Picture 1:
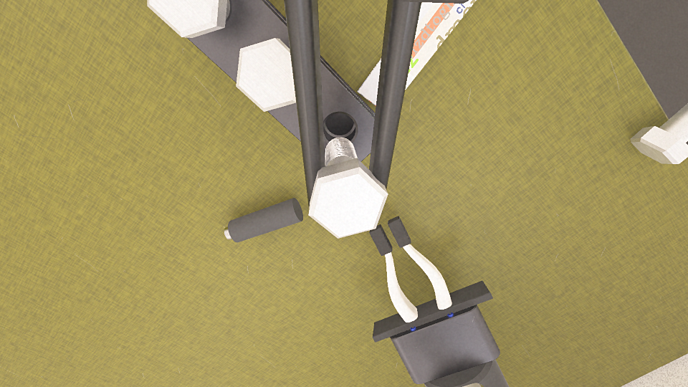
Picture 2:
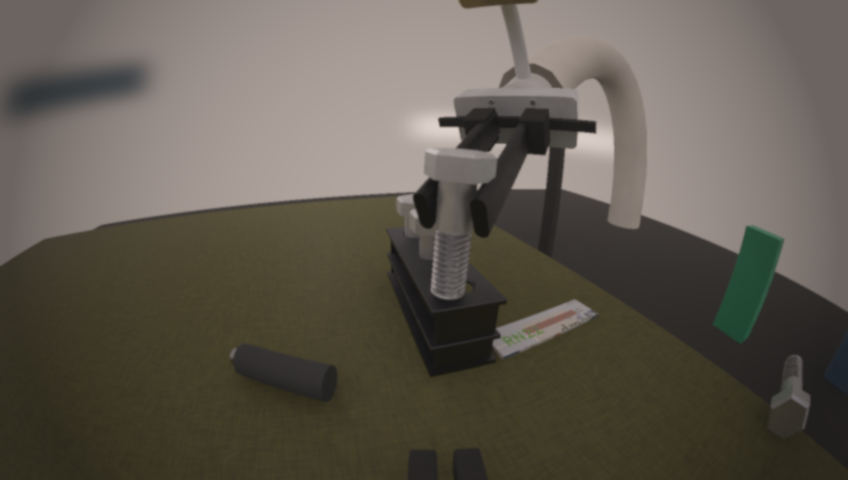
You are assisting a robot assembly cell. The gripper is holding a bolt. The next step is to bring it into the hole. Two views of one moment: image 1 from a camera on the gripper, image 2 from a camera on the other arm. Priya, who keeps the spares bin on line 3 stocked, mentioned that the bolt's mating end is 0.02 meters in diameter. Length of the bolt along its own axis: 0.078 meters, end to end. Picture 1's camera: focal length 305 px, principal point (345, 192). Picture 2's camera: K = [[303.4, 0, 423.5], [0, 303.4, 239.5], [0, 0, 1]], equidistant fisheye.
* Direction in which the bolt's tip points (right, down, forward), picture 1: [-0.06, -0.43, 0.90]
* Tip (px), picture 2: (447, 291)
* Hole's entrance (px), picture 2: (456, 283)
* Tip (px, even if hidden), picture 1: (340, 151)
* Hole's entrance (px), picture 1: (339, 130)
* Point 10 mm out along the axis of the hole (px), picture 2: (457, 269)
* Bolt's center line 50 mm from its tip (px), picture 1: (344, 181)
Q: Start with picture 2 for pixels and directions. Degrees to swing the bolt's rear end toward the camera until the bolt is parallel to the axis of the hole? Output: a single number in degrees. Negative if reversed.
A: -1
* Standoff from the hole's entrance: 1.4 mm
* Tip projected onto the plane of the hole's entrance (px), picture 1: (340, 150)
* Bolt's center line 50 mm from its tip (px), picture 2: (456, 205)
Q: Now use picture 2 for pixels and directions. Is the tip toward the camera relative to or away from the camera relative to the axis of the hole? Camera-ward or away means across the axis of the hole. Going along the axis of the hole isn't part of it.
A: Toward
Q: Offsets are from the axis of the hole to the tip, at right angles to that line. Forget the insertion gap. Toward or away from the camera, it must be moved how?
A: Away from the camera
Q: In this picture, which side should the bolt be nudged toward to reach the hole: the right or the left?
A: It should be nudged toward the right.
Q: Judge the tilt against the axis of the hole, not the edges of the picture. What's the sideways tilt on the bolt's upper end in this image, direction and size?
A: Right, 2°
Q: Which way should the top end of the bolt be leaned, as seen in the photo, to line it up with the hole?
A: Left
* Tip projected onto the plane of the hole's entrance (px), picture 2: (447, 293)
